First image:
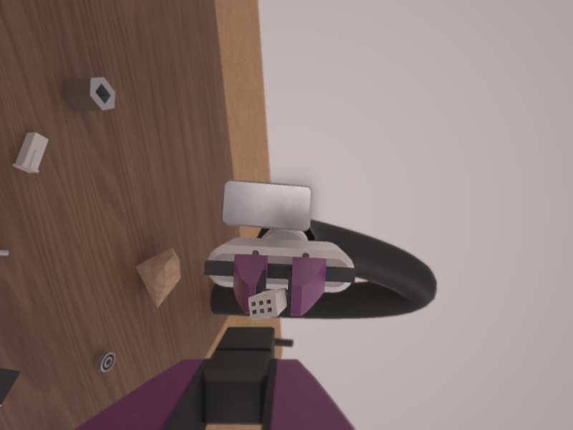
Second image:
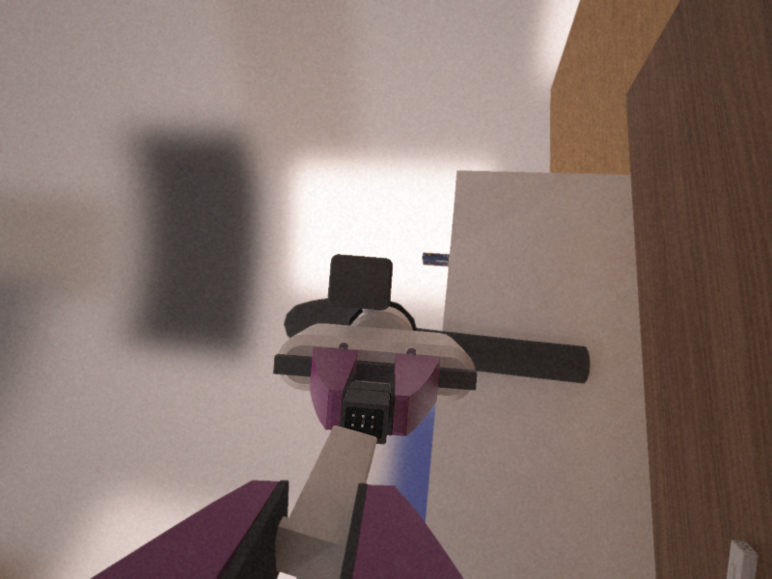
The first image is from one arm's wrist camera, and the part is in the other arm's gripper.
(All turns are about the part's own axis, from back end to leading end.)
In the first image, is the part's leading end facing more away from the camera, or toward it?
toward
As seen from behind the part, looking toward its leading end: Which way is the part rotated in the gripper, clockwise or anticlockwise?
clockwise
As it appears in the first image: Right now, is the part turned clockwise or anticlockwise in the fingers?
anticlockwise
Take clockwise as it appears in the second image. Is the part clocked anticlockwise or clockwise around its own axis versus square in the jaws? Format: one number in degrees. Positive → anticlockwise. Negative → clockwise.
-11
